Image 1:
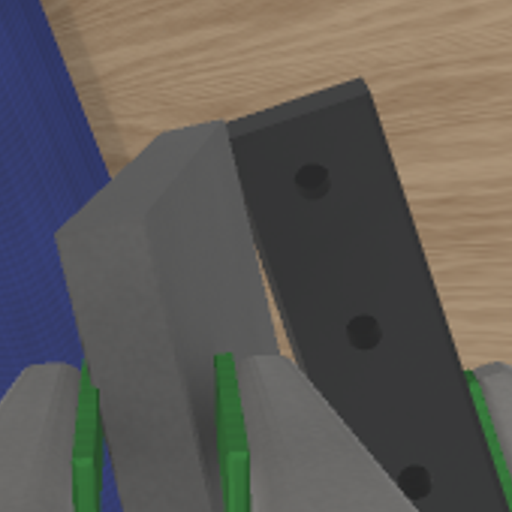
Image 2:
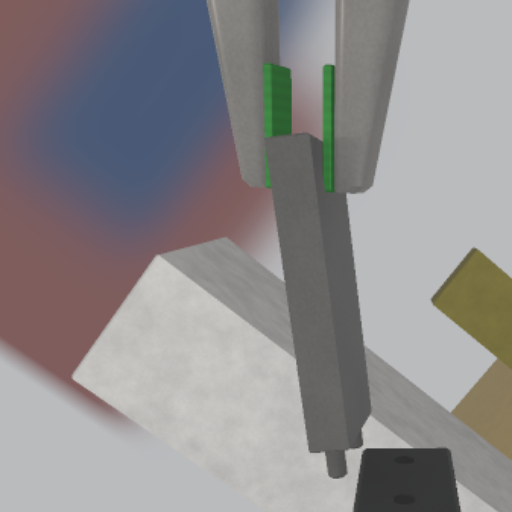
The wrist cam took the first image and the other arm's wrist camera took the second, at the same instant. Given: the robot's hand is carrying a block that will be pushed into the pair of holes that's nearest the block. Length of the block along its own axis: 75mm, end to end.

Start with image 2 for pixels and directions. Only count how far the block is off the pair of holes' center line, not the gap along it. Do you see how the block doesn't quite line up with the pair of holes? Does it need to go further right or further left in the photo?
It needs to go further right.
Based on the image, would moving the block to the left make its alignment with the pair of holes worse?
Yes
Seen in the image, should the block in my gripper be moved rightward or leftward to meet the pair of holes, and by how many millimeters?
Rightward, 14.0 mm
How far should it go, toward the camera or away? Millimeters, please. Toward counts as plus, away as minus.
+9.7 mm
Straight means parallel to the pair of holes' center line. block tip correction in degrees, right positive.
-5.3
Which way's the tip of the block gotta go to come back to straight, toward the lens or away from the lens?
Away
